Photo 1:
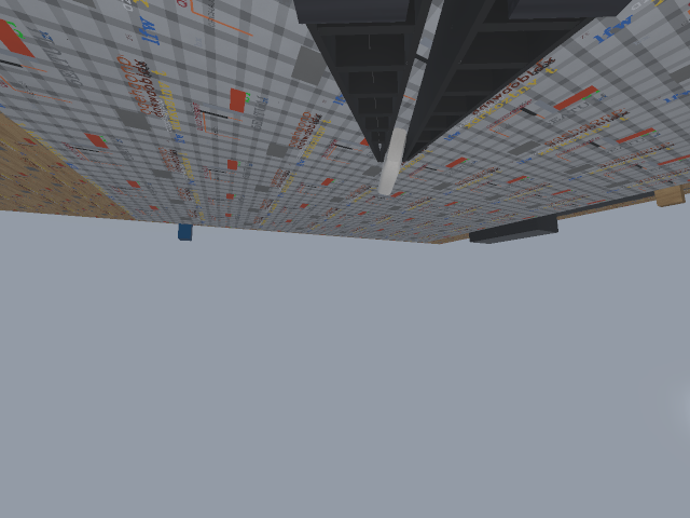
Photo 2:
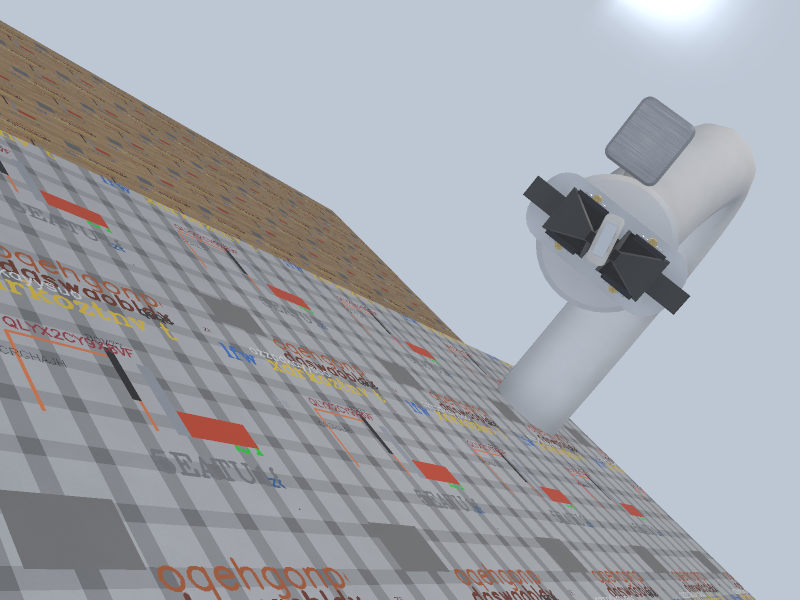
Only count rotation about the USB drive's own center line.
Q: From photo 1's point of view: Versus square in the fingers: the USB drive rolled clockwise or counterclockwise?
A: Clockwise
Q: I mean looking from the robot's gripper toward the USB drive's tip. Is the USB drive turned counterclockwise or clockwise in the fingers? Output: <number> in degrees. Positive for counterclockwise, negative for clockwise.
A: -13.8
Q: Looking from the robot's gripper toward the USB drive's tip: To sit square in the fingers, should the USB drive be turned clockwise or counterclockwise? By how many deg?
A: 13.8 deg counterclockwise
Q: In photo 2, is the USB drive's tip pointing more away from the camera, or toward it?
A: Toward
